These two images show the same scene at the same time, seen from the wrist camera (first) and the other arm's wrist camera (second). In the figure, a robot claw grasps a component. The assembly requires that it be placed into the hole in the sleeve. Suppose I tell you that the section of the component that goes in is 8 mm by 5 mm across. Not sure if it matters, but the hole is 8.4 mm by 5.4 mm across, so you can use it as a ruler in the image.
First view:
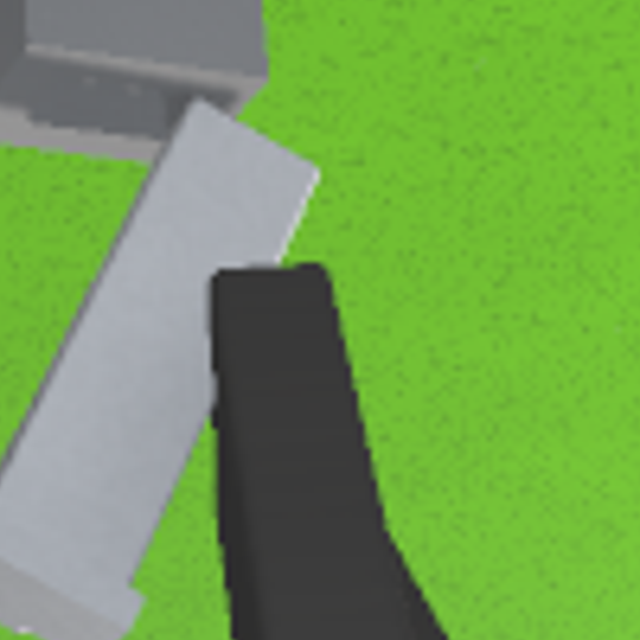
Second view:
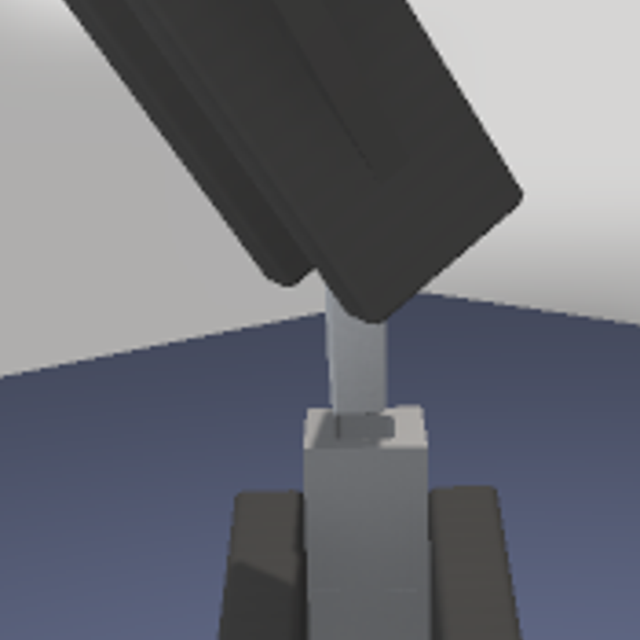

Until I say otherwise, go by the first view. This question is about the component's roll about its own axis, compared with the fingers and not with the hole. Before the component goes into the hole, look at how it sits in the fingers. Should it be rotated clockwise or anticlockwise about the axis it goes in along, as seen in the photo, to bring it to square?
It should be rotated anticlockwise.
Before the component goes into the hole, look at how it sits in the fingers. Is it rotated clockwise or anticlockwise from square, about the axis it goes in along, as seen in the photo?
It's rotated clockwise from square.
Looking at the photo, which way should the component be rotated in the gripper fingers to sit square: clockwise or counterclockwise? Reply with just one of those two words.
counterclockwise
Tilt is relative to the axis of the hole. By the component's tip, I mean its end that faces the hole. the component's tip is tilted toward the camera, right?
no
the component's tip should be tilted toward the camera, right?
yes
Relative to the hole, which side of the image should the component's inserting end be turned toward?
Left
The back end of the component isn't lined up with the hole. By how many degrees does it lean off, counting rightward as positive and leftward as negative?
-25°
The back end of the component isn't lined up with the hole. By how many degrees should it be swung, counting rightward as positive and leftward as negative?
+25°
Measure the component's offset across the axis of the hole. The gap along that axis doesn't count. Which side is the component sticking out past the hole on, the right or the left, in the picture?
right
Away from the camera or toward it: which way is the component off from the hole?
away
